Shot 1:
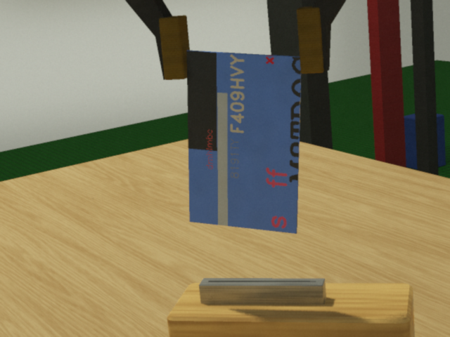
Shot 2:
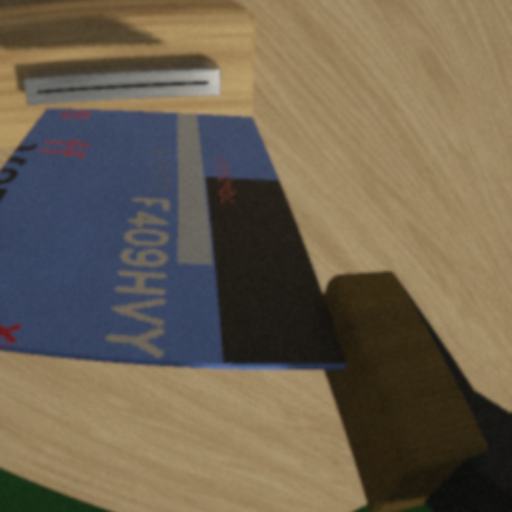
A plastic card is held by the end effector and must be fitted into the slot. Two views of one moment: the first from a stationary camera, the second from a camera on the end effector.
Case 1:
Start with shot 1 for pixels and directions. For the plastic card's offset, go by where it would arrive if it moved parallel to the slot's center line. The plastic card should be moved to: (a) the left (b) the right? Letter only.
b

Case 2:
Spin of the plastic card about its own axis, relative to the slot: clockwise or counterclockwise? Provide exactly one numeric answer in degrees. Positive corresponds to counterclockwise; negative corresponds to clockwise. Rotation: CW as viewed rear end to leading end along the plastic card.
-3

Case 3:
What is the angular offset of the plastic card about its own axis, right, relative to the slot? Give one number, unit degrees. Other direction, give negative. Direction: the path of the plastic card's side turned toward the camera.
-3

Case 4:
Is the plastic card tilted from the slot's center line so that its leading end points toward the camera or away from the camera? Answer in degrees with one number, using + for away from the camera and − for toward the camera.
4

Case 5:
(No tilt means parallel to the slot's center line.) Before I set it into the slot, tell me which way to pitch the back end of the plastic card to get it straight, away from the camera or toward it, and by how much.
Away from the camera by 4°

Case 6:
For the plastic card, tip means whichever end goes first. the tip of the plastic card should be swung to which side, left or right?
right

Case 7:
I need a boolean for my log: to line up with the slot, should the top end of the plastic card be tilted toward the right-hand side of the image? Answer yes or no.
no
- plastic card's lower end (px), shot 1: (242, 227)
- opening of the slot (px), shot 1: (261, 281)
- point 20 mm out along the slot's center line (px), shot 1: (257, 243)
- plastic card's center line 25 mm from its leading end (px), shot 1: (242, 179)
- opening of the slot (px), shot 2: (122, 86)
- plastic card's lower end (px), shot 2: (149, 112)
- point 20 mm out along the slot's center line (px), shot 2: (123, 108)
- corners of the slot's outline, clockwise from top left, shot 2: (40, 89), (205, 80), (205, 84), (40, 93)
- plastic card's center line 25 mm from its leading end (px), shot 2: (143, 149)
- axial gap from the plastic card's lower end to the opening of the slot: 28.9 mm
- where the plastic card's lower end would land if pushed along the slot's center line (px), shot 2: (143, 79)
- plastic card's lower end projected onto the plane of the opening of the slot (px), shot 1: (247, 282)
